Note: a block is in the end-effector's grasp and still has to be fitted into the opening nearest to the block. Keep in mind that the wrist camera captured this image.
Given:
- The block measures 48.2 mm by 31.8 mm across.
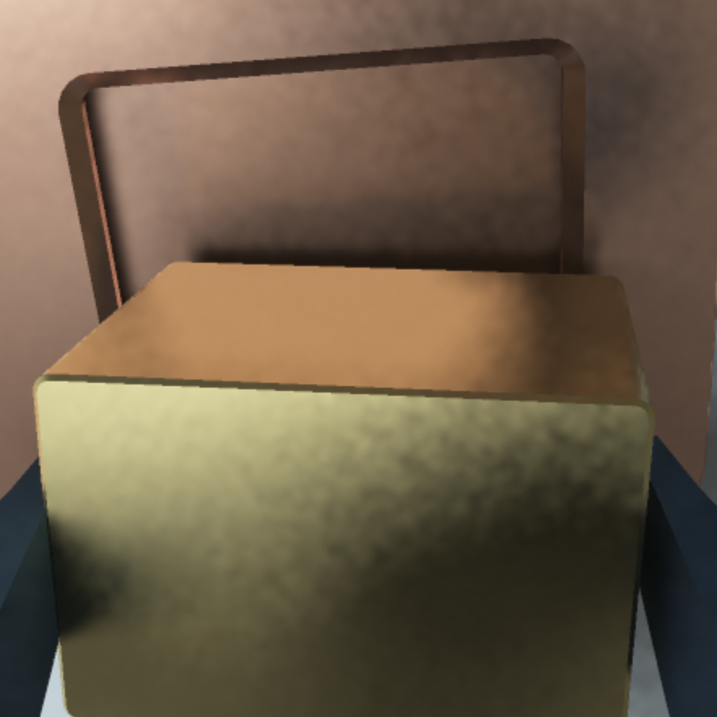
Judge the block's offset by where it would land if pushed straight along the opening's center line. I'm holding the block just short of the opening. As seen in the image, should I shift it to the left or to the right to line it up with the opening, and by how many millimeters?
To the left, 6.2 mm
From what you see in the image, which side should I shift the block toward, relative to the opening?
The left
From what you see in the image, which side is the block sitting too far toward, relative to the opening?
The right
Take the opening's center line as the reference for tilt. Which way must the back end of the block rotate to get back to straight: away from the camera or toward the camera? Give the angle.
Away from the camera, 9°
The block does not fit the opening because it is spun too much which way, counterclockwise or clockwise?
clockwise
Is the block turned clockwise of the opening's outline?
Yes.
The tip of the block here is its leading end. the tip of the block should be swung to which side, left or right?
left
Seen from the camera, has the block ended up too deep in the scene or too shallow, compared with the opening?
Too deep
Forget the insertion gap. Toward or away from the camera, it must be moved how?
Toward the camera
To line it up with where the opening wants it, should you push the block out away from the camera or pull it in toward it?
Pull in
